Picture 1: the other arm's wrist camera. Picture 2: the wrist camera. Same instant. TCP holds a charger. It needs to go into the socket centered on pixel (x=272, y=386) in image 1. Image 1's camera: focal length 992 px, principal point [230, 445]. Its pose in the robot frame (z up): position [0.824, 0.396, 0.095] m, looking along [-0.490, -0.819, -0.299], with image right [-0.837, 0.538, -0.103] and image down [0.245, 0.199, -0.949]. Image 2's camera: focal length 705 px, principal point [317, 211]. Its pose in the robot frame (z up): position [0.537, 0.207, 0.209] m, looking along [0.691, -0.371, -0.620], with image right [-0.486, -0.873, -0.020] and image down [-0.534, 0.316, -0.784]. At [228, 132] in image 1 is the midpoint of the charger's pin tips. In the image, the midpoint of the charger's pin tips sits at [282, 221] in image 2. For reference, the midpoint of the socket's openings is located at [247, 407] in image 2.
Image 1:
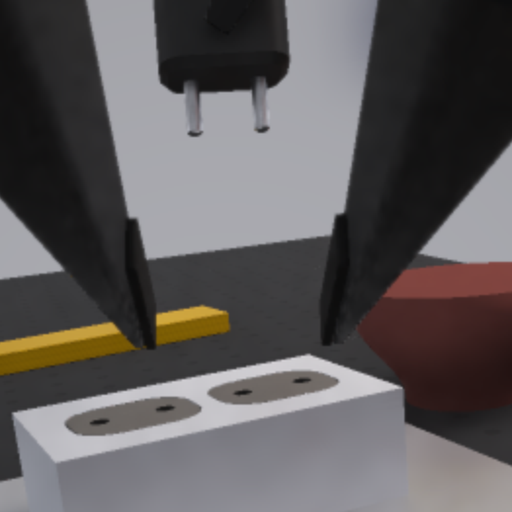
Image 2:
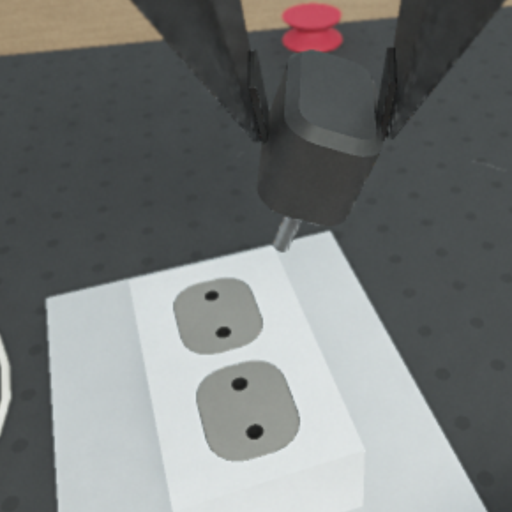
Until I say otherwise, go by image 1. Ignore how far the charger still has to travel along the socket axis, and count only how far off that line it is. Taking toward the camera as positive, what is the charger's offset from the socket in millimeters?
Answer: -14.1 mm
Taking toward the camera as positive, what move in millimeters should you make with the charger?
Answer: 14.1 mm
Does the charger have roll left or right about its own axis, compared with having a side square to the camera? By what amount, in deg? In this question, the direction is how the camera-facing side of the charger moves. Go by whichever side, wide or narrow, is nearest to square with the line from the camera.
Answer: right, 3°
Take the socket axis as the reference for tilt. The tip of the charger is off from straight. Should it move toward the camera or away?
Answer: away
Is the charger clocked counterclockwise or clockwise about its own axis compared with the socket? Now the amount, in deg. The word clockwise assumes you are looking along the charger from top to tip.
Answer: clockwise, 19°
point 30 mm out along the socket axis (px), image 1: [262, 283]
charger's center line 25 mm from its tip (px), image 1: [222, 46]
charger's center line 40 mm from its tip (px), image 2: [336, 94]
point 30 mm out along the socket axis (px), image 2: [238, 343]
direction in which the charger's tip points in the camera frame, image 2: [-0.33, 0.71, 0.62]
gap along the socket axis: 71.2 mm
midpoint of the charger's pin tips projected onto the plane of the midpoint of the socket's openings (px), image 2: [293, 394]
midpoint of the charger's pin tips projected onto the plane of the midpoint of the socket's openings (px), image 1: [253, 376]
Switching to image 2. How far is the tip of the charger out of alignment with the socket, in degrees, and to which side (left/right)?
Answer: 20 degrees, left
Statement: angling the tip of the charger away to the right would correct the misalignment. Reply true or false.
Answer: true
